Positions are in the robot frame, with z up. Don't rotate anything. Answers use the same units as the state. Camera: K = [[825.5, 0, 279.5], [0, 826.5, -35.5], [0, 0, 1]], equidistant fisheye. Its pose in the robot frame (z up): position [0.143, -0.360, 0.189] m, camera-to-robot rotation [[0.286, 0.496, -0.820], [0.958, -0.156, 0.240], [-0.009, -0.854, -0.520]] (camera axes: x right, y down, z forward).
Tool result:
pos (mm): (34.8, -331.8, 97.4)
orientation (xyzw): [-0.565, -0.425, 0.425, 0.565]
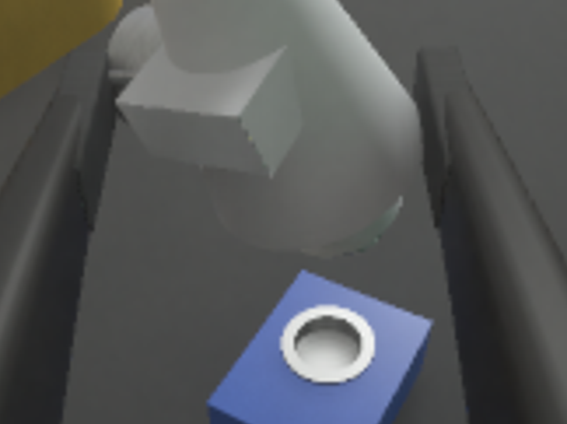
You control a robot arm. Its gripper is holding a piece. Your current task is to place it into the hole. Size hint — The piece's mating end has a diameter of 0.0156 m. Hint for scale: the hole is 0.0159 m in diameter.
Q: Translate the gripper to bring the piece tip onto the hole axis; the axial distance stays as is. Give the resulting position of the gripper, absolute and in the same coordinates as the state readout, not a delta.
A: (33.3, -334.5, 97.4)
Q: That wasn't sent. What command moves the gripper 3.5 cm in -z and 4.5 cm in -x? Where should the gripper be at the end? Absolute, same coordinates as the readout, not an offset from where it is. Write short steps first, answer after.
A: Now at (34.8, -331.8, 97.4)
Move by (-45.0, 0.0, -35.0)
x: 34.8 - 45.0 = -10.2
y: -331.8 + 0.0 = -331.8
z: 97.4 - 35.0 = 62.4
So: (-10.2, -331.8, 62.4)
